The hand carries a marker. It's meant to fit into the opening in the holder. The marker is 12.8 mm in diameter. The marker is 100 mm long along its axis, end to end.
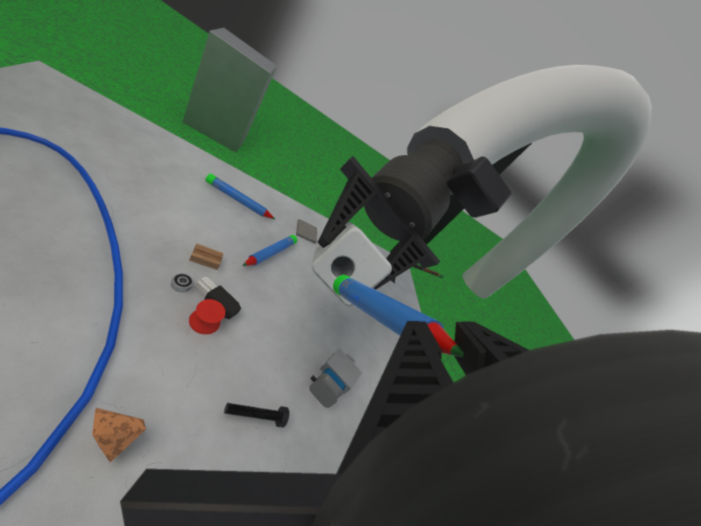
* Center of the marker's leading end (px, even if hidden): (341, 284)
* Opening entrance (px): (342, 268)
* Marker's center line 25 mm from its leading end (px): (360, 295)
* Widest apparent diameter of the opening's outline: 23 px
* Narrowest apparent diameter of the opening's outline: 23 px
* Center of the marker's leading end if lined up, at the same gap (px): (345, 278)
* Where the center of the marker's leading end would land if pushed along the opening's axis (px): (339, 273)
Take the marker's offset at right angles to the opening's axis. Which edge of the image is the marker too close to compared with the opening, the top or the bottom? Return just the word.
bottom
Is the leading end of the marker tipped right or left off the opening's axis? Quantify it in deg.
21° left
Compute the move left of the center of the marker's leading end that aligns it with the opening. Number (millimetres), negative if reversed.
-2
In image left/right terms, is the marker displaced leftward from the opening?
Yes
